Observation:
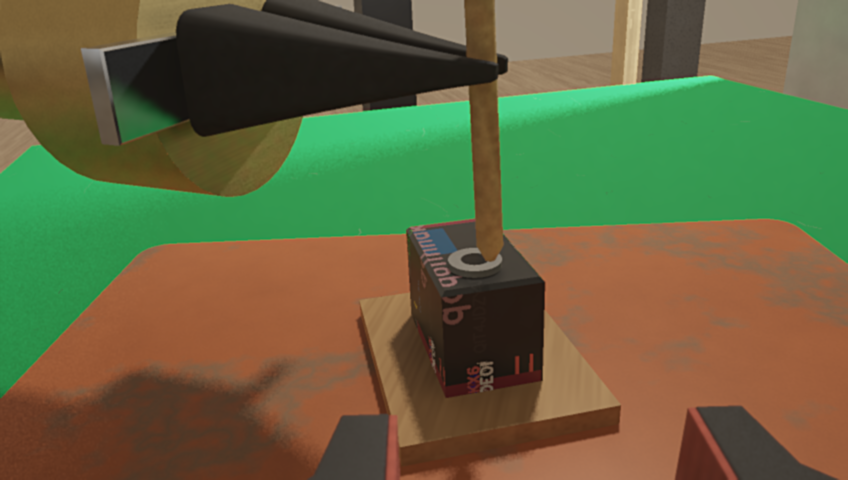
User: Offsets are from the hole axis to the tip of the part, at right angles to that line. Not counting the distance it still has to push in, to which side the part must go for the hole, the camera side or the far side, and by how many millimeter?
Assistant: To the far side, 9.9 mm.

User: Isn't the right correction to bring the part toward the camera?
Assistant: No

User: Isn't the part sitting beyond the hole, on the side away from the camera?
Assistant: No

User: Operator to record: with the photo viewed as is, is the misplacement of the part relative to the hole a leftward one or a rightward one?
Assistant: Rightward

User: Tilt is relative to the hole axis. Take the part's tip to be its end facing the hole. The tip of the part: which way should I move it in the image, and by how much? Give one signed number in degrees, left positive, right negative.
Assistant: 2°

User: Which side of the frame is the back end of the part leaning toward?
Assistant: Left
